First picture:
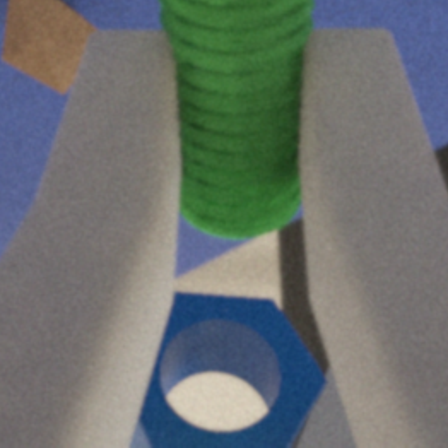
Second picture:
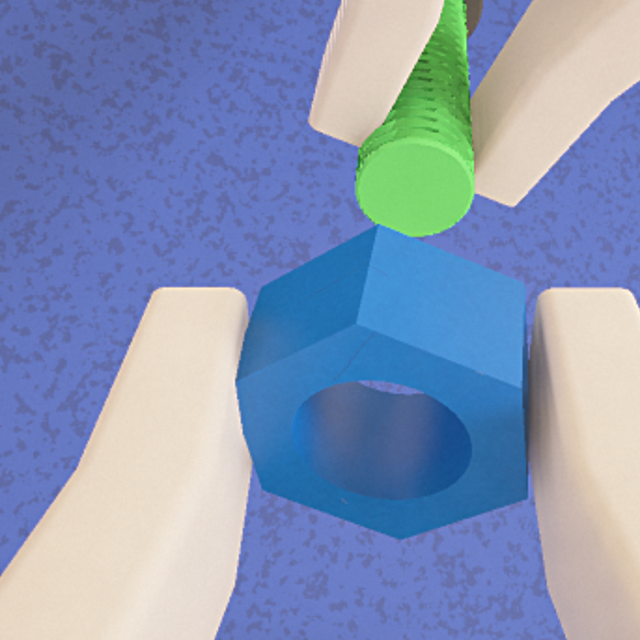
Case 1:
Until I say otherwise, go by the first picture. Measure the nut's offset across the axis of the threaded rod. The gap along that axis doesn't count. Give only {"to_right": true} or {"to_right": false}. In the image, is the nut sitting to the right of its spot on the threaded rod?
{"to_right": false}

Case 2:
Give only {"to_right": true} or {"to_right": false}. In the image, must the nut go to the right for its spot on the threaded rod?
{"to_right": true}

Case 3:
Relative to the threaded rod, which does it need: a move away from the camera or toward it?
away

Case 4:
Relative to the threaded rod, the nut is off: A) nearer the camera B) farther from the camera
A

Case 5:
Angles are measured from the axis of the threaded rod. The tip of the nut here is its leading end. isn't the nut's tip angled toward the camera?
yes

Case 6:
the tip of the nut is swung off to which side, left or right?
right

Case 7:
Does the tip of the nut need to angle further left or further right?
Further left
